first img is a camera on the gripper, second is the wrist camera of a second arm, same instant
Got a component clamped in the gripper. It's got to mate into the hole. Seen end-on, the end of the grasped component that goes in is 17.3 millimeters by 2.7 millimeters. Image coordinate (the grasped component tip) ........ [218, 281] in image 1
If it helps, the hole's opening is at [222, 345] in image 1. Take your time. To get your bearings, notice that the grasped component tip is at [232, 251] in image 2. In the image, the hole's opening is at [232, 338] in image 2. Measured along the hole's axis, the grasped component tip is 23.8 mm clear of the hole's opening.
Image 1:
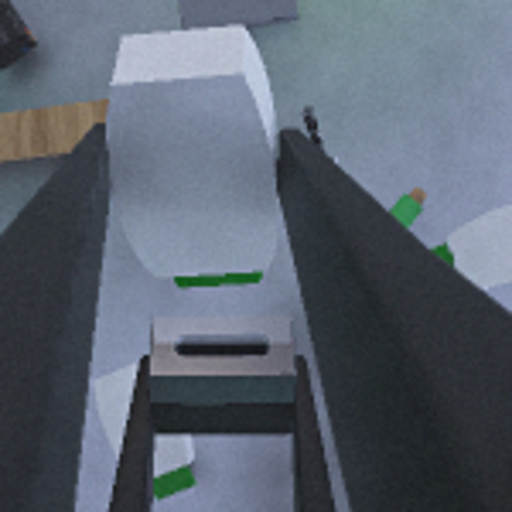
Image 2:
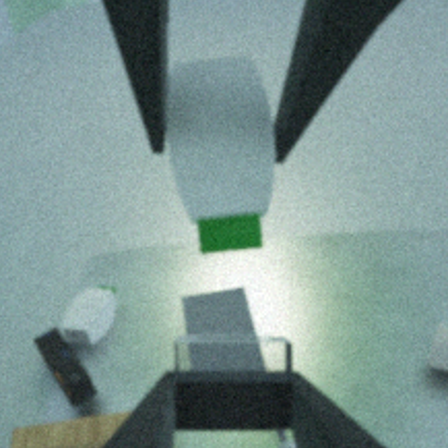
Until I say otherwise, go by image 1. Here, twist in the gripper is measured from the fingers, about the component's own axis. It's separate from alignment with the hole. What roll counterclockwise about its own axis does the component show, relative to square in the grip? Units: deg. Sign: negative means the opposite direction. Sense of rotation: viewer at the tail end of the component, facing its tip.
-4
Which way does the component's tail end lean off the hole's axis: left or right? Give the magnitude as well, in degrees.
Left, 6°
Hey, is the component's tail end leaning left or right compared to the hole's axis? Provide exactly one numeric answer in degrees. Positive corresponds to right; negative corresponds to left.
-6
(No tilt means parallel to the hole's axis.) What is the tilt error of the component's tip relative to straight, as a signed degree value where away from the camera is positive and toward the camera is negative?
-3°
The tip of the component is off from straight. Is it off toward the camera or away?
toward
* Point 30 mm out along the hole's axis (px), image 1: [220, 251]
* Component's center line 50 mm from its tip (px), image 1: [182, 68]
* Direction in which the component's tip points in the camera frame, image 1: [0.13, 0.79, 0.60]
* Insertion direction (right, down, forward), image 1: [0.03, 0.76, 0.64]
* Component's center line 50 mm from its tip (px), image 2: [213, 78]
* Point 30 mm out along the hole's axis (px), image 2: [233, 229]
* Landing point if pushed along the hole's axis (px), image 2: [231, 339]
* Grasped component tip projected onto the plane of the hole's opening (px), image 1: [220, 352]
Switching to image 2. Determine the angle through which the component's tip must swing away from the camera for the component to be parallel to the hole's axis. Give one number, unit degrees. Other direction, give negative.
+2
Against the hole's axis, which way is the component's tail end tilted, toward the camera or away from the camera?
Away
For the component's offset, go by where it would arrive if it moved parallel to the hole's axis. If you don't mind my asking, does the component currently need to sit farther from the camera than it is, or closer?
farther
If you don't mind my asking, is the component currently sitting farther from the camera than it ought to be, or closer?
closer
